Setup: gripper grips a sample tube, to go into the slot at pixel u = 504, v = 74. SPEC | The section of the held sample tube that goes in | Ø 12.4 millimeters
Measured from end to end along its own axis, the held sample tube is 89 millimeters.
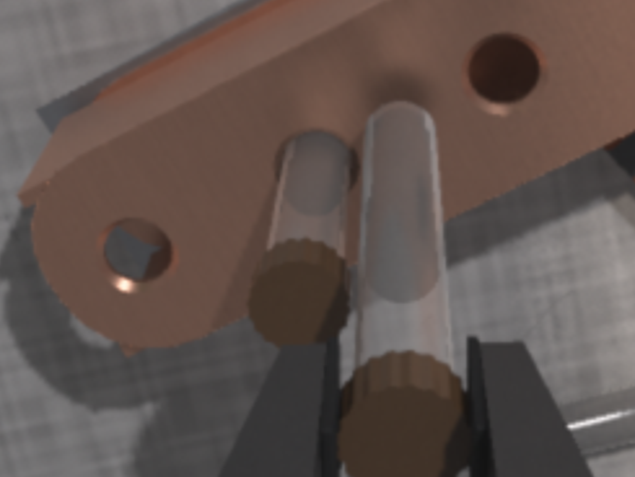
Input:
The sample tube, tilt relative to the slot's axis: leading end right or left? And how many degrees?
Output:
0°
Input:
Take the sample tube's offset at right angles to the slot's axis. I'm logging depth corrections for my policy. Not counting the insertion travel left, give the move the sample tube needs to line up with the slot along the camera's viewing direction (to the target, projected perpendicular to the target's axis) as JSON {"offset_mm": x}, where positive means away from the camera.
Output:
{"offset_mm": -5.7}
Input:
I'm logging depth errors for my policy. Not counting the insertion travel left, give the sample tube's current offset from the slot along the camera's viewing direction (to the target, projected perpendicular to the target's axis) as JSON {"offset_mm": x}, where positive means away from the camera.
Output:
{"offset_mm": 5.7}
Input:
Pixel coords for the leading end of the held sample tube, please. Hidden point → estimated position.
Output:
(400, 131)
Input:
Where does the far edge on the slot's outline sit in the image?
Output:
(508, 107)
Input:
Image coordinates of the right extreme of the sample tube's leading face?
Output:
(431, 128)
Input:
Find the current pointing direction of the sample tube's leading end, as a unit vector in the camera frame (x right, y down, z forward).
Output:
[0.00, -0.31, 0.95]
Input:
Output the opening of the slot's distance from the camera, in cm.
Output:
24.4 cm
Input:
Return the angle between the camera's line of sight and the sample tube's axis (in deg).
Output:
23°
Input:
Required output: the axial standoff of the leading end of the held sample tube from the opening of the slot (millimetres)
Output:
7.6 mm
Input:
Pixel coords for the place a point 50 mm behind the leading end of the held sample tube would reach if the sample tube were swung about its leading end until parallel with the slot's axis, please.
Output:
(402, 273)
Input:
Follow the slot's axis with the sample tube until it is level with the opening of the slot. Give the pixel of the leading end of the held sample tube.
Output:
(400, 115)
